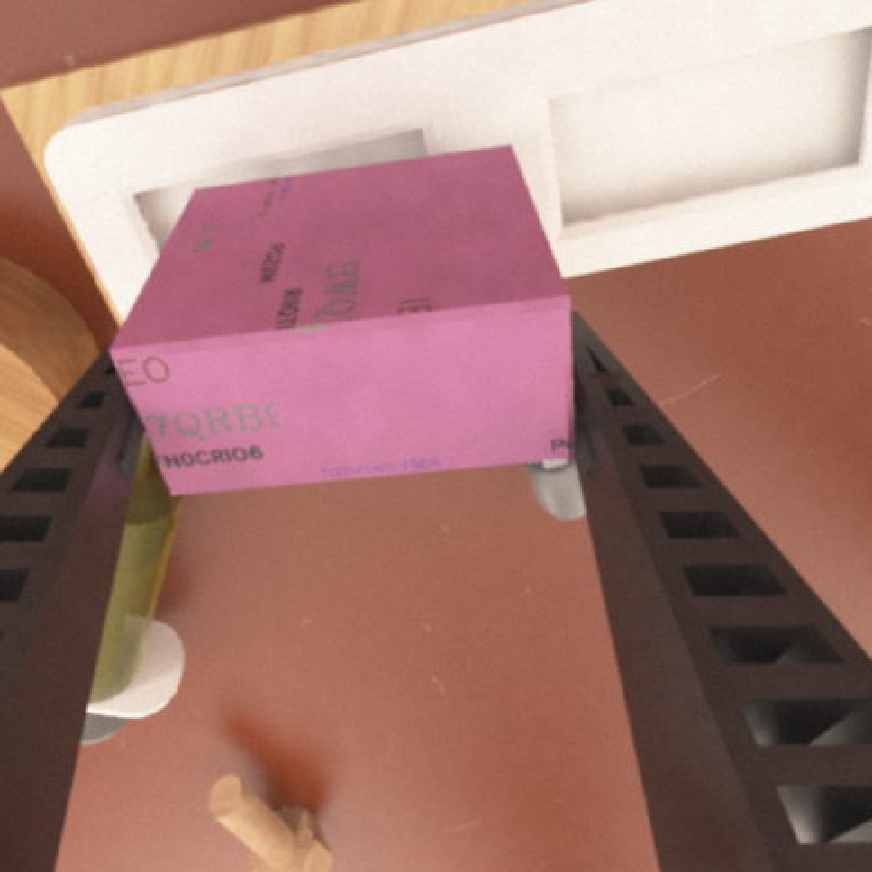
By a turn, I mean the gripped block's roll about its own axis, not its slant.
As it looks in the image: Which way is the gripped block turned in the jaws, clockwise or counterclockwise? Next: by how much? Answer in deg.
10° counterclockwise
